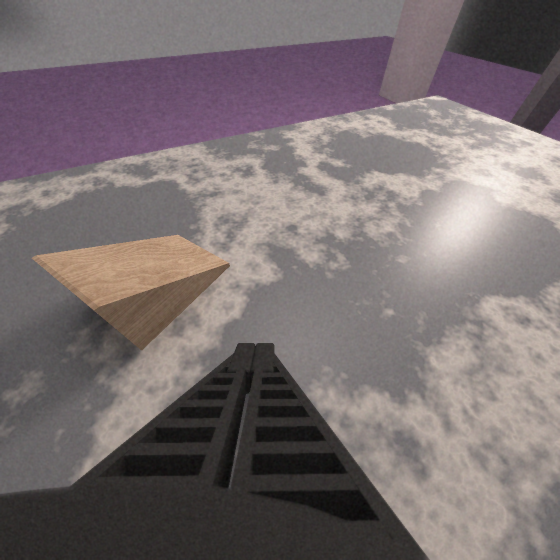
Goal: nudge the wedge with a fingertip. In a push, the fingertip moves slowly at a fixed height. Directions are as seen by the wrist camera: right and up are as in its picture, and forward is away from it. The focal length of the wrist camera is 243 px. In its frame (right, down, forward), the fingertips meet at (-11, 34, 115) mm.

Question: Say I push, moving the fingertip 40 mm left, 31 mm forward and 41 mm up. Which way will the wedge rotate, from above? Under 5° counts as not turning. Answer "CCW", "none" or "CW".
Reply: CCW
